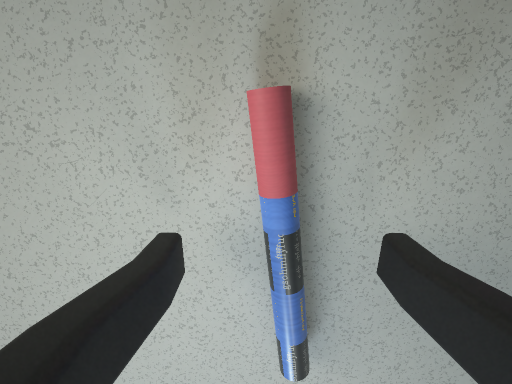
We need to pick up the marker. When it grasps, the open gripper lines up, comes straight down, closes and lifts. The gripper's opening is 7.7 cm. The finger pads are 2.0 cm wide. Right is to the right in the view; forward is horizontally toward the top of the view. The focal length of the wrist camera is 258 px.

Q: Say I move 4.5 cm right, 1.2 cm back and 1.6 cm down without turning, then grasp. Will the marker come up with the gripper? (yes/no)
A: no

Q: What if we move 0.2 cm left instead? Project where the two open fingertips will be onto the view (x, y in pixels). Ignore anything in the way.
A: (177, 254) and (373, 255)

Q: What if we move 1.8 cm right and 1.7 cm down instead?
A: (232, 234) and (402, 234)

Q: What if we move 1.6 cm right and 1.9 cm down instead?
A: (229, 232) and (396, 232)
